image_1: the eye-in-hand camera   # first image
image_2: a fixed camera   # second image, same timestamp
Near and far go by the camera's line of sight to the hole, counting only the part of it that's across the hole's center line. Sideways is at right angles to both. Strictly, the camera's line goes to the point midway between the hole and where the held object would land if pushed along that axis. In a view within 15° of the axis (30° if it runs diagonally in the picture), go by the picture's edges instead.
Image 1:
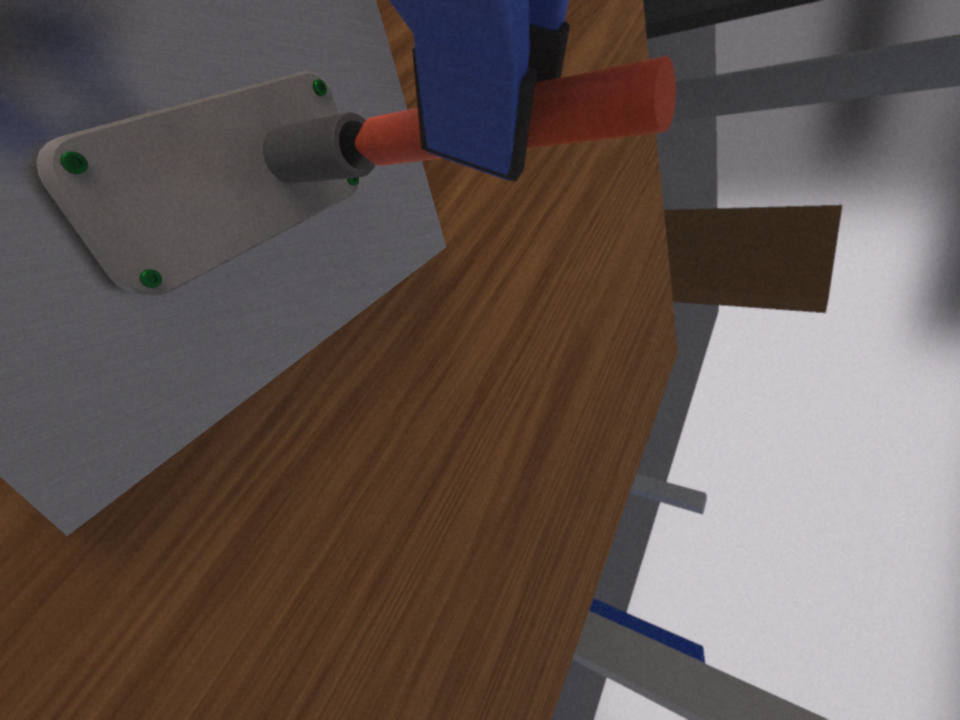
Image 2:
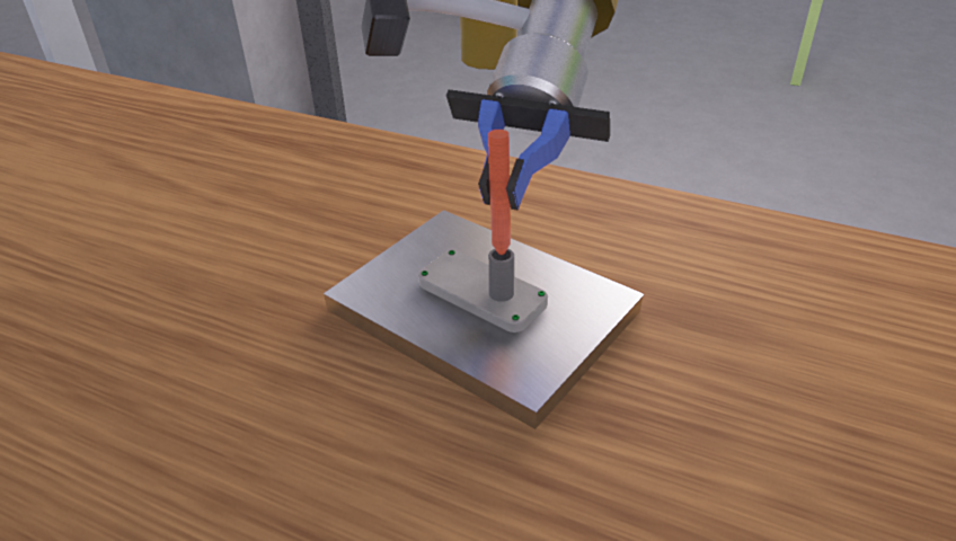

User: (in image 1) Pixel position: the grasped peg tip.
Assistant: (360,144)
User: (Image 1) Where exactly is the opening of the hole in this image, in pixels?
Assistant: (356,145)
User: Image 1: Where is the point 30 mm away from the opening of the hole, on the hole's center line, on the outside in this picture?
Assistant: (442,132)
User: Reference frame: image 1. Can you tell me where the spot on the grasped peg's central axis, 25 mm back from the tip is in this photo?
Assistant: (428,133)
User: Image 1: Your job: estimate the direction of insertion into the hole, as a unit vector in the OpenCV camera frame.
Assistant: [-0.82, -0.14, 0.56]
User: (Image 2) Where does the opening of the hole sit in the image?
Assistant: (501,254)
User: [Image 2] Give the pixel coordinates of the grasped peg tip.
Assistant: (501,252)
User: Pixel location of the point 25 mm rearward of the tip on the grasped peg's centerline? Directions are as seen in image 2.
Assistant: (500,218)
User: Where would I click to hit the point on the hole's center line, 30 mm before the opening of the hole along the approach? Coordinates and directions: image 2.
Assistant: (501,214)
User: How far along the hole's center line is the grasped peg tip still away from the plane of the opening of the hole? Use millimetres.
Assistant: 1.5 mm
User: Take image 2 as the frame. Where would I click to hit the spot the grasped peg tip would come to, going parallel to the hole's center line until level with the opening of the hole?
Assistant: (501,254)
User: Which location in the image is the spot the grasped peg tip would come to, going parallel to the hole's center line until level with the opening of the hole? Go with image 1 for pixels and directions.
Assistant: (356,145)
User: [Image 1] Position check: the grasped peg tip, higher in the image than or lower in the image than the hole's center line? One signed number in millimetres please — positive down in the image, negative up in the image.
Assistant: 0.0
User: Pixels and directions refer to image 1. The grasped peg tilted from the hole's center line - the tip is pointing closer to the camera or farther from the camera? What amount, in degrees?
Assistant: 2 degrees farther
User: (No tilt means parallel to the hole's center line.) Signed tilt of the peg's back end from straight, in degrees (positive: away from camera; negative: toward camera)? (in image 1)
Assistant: -2°
